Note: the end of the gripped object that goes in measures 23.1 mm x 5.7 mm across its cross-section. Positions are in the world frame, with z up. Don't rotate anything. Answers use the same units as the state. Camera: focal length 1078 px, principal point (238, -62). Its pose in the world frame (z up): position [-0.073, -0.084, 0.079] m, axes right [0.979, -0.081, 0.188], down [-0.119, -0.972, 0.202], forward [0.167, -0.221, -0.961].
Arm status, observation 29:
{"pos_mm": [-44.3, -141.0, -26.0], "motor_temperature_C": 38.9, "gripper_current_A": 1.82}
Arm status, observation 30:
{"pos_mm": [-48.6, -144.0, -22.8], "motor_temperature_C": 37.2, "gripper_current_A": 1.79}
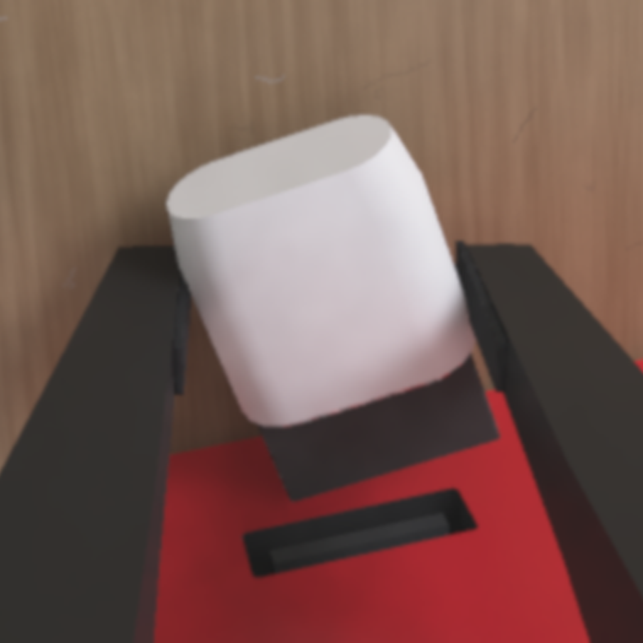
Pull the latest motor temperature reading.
37.2 C

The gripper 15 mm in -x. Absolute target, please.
[-63.6, -144.0, -22.8]

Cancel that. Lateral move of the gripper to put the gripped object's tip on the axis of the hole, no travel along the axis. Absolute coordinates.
[-53.9, -144.0, -17.8]
